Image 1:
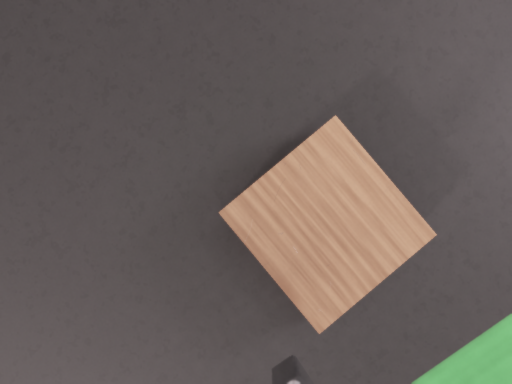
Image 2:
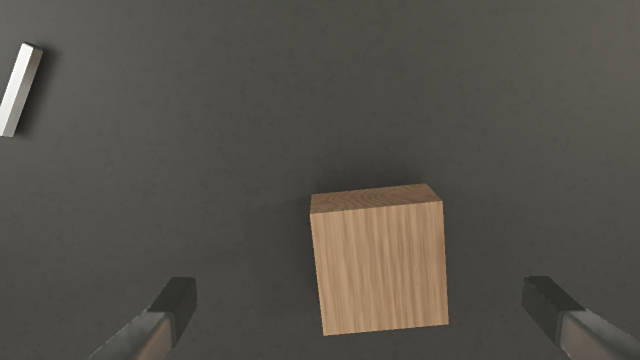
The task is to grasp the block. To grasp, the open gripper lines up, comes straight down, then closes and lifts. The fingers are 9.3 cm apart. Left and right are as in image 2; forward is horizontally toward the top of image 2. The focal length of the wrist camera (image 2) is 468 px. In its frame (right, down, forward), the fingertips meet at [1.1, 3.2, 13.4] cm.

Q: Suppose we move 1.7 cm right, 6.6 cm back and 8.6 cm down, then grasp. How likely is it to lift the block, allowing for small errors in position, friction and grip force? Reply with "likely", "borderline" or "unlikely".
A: unlikely
